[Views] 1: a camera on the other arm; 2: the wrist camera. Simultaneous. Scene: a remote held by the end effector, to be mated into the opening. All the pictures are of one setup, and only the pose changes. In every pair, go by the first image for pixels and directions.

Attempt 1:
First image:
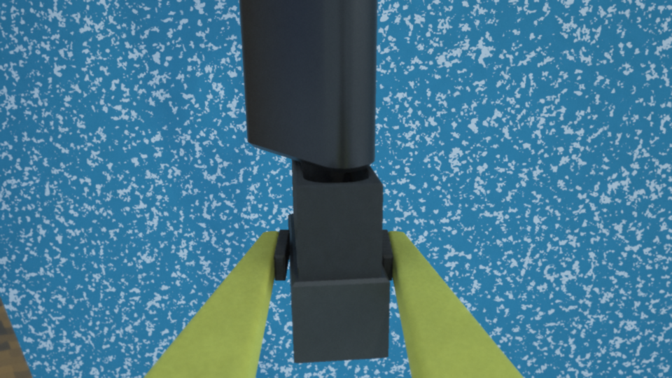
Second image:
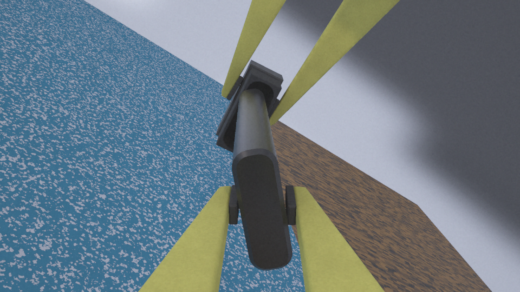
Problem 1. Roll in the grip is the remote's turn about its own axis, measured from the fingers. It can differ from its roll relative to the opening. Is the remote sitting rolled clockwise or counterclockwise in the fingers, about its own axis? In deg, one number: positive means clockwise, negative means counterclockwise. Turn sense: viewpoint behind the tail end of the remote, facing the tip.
-10

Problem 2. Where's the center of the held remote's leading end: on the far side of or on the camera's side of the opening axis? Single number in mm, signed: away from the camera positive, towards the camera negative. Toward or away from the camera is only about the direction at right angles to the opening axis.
1.0

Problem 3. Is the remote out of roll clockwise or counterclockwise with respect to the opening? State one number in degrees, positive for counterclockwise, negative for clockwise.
36

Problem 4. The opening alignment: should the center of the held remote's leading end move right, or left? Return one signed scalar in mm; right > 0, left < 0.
5.4

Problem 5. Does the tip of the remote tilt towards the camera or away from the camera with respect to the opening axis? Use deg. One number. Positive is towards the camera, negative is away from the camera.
-2

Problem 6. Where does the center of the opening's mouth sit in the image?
[330, 160]

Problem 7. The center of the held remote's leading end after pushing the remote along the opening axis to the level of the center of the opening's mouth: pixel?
[307, 159]

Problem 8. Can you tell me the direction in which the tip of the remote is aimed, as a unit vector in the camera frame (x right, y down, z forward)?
[0.01, 0.95, 0.32]

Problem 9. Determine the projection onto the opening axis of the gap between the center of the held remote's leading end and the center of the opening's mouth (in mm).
1.2 mm

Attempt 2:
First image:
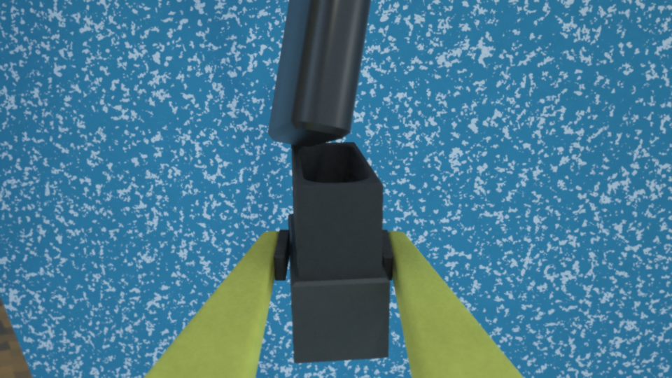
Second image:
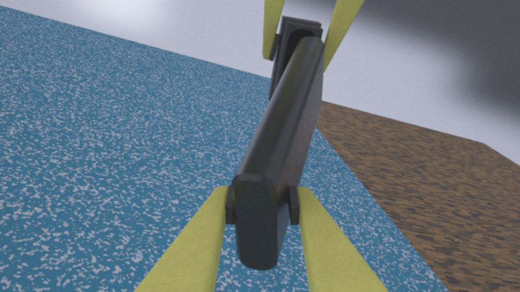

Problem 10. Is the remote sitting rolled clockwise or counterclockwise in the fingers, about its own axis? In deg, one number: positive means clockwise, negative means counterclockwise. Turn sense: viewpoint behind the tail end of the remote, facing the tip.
-2

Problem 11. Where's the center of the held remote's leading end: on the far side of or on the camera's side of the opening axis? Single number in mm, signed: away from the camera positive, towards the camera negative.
-0.5

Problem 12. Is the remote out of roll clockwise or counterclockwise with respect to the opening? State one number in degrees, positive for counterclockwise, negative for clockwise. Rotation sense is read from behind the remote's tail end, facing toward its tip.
9

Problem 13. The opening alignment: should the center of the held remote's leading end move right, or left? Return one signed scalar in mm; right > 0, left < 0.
6.0

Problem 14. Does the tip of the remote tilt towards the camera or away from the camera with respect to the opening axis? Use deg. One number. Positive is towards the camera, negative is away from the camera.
18

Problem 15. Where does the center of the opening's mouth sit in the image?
[330, 160]

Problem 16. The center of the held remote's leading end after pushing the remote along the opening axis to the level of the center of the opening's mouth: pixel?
[304, 161]

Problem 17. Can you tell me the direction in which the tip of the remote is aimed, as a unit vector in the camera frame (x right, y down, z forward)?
[-0.15, 0.99, -0.03]

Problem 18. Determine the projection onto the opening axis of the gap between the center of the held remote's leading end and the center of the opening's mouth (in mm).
5.3 mm

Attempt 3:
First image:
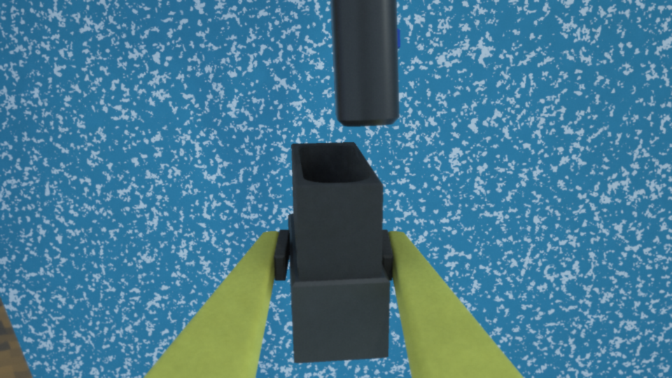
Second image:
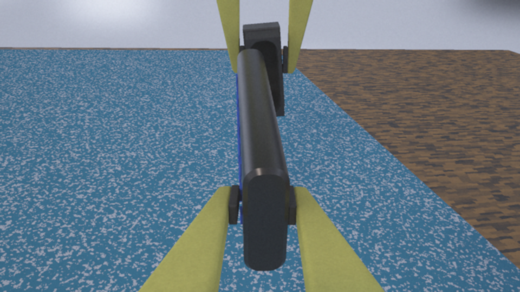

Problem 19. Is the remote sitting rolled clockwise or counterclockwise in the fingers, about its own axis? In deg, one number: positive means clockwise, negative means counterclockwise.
0

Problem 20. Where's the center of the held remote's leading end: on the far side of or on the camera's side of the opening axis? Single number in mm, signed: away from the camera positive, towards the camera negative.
0.9

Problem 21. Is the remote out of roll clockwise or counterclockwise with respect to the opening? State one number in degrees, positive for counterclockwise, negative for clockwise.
-5

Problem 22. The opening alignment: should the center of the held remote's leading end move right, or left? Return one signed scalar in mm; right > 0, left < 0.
-7.8

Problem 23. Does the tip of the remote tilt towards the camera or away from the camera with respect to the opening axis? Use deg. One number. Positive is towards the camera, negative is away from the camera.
6

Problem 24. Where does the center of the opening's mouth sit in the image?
[330, 160]

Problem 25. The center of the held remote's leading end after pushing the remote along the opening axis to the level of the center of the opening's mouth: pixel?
[364, 159]

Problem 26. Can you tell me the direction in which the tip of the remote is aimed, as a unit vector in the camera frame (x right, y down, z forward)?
[0.05, 0.98, 0.18]

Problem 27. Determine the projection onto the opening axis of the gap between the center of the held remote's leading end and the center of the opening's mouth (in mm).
9.1 mm

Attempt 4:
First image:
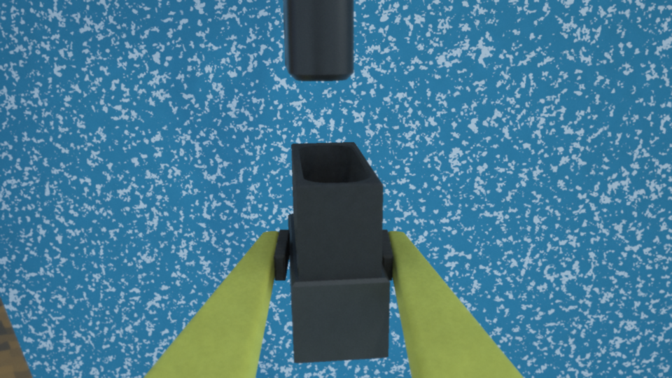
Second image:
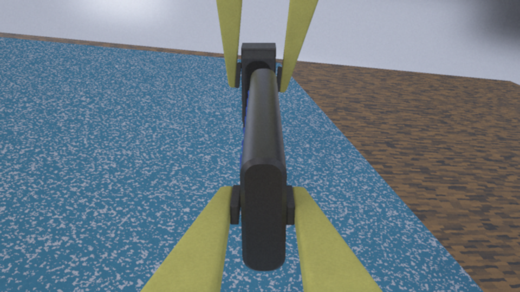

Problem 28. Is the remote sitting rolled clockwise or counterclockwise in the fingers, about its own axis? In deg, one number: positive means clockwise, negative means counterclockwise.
-1

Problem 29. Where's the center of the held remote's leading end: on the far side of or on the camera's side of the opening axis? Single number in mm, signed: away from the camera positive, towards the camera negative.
-1.7

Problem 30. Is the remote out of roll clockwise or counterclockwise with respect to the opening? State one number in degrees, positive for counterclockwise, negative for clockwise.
1

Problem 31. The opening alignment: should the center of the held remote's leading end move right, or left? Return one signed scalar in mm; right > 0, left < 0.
3.0

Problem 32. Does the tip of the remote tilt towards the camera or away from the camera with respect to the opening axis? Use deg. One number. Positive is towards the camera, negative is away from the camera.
0

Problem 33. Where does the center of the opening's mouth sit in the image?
[330, 160]

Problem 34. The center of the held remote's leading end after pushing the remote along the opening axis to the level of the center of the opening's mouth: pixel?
[317, 162]

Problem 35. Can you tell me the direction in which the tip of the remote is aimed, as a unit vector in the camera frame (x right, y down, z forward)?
[0.01, 0.96, 0.28]

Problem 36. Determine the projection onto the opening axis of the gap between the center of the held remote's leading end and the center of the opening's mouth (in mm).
19.9 mm

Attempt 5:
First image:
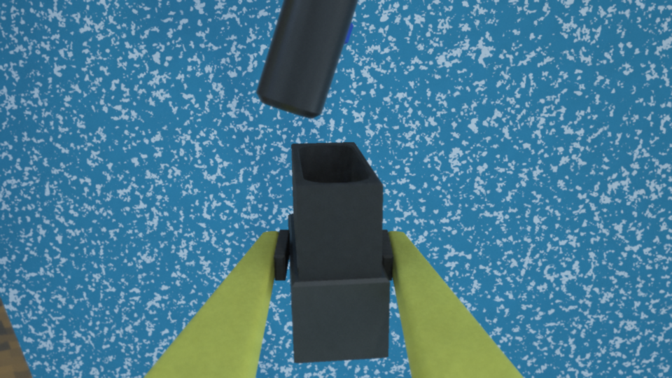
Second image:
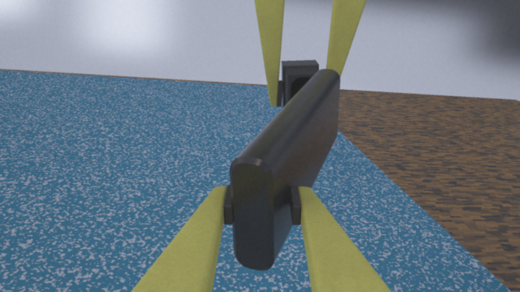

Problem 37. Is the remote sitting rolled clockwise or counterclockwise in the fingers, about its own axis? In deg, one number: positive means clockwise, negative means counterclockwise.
-1

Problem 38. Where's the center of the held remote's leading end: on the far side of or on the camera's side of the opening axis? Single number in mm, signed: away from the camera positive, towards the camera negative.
-8.0

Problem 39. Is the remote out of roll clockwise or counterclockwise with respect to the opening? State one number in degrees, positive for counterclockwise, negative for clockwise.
-1

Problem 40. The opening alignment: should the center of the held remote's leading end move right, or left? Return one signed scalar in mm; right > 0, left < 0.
9.4

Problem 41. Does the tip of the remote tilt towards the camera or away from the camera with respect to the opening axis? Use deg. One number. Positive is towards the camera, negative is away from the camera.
5

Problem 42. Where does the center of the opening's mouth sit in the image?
[330, 160]

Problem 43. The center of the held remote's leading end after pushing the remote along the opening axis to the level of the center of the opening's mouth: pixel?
[288, 169]

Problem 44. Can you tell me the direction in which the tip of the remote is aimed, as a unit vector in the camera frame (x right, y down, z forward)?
[-0.31, 0.93, 0.17]

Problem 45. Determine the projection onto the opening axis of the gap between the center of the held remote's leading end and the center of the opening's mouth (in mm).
13.9 mm

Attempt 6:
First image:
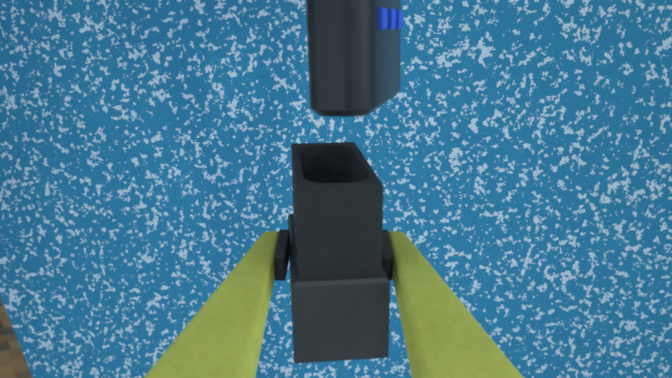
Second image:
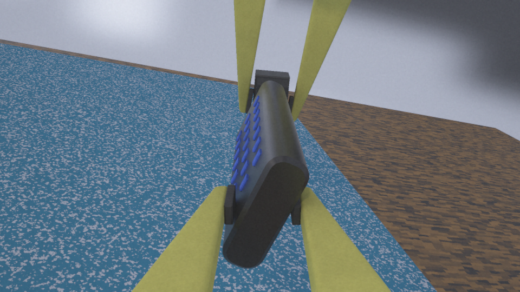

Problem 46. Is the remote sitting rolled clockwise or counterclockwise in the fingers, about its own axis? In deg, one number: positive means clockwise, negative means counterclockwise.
26

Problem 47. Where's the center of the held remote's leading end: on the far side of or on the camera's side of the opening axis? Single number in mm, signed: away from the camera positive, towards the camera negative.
-7.7

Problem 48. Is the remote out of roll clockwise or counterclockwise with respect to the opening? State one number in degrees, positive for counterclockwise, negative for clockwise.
-21

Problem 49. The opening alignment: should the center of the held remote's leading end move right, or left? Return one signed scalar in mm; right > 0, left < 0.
-6.6

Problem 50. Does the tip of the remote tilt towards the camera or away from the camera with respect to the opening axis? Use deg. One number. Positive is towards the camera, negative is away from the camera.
0

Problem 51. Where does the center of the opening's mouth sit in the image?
[330, 160]

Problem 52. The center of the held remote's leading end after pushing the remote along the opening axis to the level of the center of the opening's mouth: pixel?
[359, 168]

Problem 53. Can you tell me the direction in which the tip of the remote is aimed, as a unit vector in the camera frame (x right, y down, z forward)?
[0.03, 0.96, 0.28]

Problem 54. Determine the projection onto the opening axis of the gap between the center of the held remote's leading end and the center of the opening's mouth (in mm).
14.1 mm
